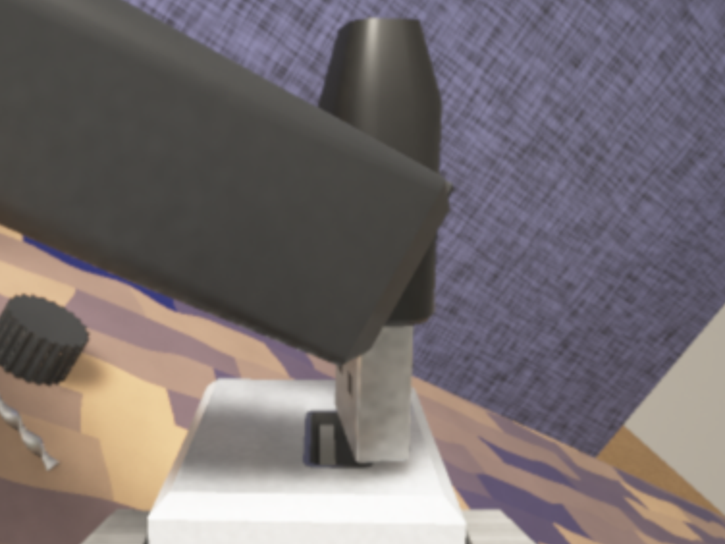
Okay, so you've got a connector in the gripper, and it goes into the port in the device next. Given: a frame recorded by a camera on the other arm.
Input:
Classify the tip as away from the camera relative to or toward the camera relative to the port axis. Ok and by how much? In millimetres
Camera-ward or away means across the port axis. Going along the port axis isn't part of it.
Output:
Toward, 3.8 mm

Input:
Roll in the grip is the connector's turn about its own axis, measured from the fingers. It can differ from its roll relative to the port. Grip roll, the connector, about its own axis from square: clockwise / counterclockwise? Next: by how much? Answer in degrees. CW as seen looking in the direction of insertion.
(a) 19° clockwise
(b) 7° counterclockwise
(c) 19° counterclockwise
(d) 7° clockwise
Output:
b

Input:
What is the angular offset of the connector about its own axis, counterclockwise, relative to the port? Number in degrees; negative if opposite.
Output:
+7

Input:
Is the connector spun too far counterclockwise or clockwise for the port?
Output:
Counterclockwise

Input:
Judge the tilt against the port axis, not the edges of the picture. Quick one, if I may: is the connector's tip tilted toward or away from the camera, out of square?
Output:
Away

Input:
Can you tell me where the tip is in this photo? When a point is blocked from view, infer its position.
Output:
x=368, y=431

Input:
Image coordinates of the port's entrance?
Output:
x=336, y=436

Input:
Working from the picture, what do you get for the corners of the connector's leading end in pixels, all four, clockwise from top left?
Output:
x=334, y=405, x=379, y=403, x=409, y=461, x=355, y=464

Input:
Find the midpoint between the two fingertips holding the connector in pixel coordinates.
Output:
x=393, y=256

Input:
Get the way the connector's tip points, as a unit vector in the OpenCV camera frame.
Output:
[0.01, 0.98, 0.22]

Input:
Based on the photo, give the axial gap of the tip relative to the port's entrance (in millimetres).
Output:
2.2 mm

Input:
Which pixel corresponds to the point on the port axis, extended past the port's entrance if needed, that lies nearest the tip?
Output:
x=336, y=414

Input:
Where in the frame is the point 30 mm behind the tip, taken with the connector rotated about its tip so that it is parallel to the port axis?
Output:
x=373, y=90

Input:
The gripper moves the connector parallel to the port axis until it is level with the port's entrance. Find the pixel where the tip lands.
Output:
x=368, y=454
